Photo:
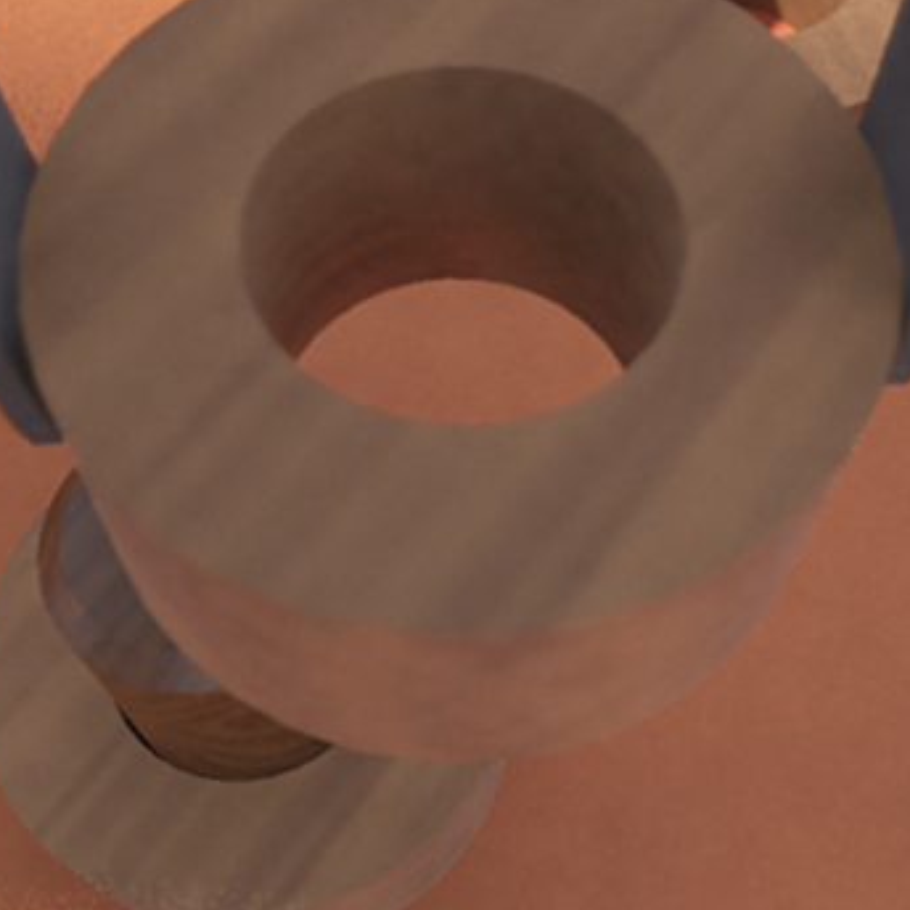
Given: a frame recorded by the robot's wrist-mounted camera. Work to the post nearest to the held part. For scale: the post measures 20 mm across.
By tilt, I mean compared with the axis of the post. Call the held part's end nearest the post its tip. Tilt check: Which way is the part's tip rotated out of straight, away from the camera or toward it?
The tip is rotated 2° toward the camera.
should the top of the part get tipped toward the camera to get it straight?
yes
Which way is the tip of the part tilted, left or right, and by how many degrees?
Left, 3 degrees
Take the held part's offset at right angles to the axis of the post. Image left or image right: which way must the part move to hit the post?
Image left
